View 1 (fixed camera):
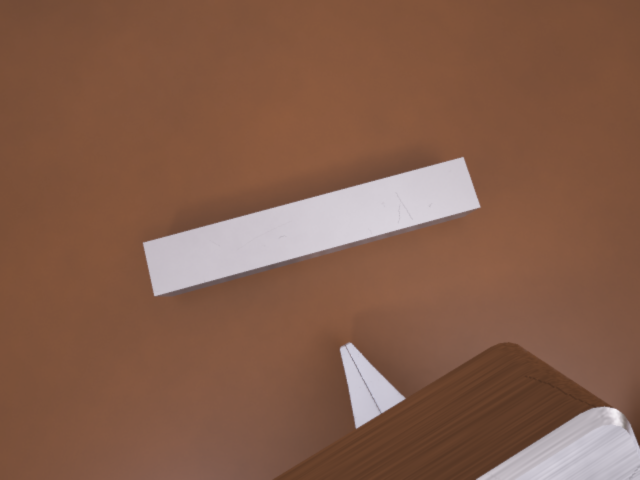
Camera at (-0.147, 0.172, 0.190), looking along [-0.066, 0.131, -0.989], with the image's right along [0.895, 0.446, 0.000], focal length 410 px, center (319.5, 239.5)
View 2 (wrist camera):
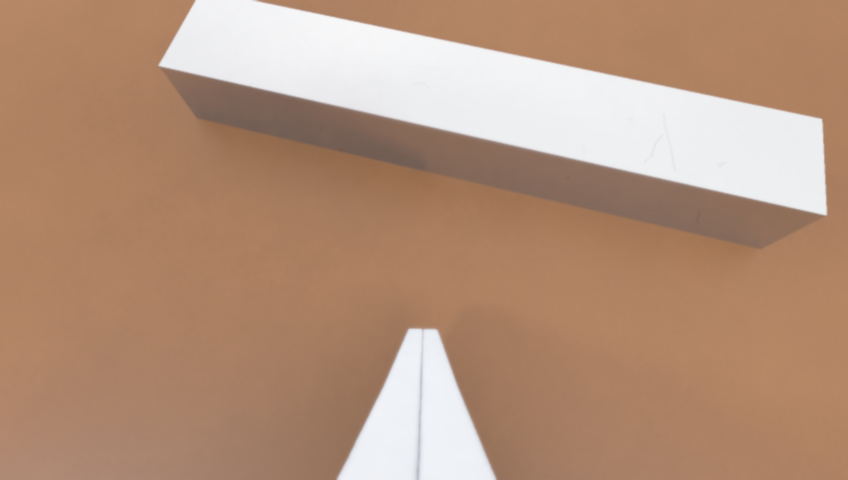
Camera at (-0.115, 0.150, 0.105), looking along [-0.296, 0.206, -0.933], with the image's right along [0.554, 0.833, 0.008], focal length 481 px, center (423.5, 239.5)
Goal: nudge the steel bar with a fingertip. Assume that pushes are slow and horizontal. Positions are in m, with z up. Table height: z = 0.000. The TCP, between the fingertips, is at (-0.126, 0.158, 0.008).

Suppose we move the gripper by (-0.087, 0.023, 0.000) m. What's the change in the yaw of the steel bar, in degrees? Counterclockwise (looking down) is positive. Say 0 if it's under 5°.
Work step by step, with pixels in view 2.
The push goes from (422, 352) to (312, 20).
In view 2, it goes mostly up.
The center of mass is at (479, 118). Projected to the push's height, it's at (478, 123).
The push's line passes left of the center of mass.
Pushing up, left of the center of mass, turns it clockwise.
Answer: -23
